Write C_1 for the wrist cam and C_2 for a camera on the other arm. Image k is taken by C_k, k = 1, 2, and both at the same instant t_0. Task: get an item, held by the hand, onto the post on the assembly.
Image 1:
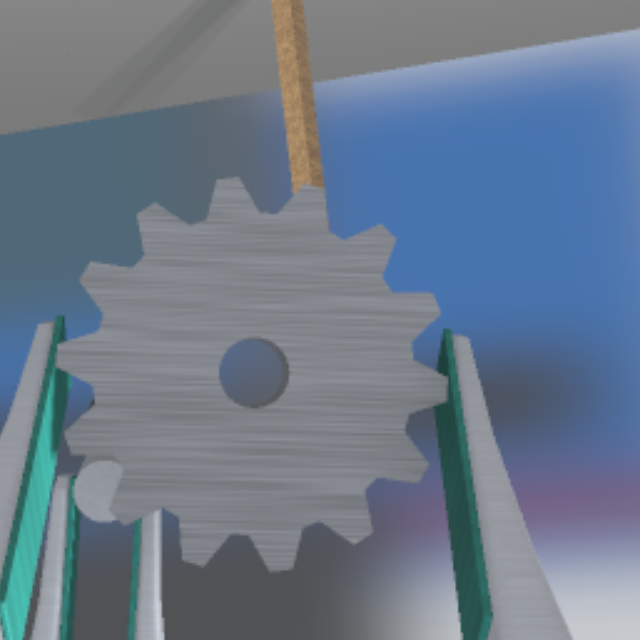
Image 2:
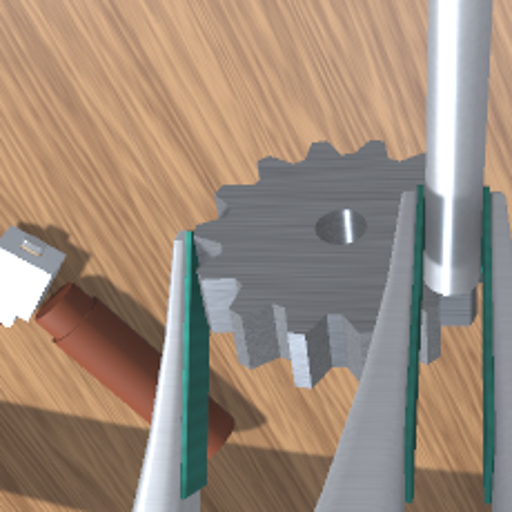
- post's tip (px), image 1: [104, 491]
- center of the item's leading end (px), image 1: [250, 372]
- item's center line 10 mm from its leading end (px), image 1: [253, 372]
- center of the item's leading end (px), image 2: [341, 226]
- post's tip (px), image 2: [451, 277]
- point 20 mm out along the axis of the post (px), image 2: [448, 382]
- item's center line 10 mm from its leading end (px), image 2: [345, 273]
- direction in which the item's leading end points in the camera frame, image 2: [0.01, -0.80, -0.60]
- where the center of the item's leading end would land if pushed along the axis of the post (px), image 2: [340, 206]
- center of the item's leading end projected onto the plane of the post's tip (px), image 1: [248, 369]
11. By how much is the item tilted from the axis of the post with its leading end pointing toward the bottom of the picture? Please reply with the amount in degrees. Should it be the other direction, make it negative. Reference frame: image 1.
5
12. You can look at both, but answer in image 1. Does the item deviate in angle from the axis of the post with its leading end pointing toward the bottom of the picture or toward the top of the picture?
down
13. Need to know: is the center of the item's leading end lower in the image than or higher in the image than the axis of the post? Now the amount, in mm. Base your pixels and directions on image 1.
15 mm higher
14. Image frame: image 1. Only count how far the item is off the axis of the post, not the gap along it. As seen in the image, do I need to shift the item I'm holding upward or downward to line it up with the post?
downward
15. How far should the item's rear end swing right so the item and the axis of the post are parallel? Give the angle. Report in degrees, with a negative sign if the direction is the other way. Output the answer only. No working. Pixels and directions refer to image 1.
1
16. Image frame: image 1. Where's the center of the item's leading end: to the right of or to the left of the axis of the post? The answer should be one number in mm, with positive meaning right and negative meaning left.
18
